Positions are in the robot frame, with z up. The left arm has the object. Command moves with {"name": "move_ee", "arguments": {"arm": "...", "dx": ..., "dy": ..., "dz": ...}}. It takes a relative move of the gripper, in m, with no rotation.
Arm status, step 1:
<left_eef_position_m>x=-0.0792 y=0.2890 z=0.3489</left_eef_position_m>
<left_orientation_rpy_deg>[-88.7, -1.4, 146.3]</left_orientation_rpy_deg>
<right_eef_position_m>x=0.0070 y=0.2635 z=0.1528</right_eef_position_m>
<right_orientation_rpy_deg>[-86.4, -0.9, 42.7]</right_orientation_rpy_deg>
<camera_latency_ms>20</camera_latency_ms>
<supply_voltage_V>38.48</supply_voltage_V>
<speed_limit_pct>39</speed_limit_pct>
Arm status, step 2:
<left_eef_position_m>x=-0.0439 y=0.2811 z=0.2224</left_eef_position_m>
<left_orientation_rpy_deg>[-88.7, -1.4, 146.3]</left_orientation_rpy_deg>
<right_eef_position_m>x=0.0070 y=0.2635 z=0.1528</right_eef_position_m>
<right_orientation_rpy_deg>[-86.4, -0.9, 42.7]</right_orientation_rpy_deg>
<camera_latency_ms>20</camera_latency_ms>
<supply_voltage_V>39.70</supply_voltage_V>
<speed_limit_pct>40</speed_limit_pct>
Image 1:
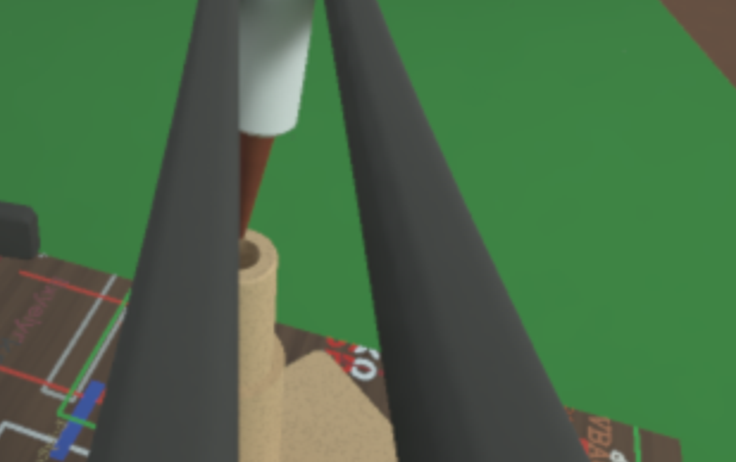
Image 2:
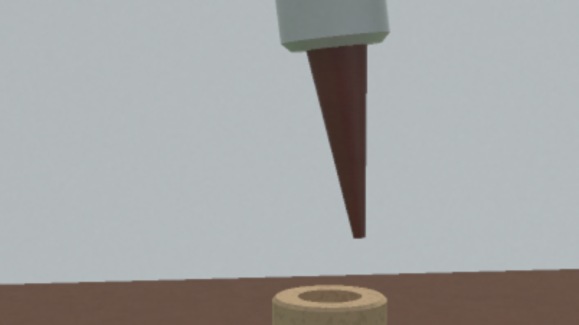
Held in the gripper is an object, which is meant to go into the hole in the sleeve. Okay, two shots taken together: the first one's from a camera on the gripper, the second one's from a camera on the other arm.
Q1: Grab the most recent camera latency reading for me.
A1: 20 ms

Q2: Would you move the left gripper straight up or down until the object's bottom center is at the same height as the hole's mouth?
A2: {"name": "move_ee", "arguments": {"arm": "left", "dx": 0.0000, "dy": 0.0000, "dz": -0.0063}}
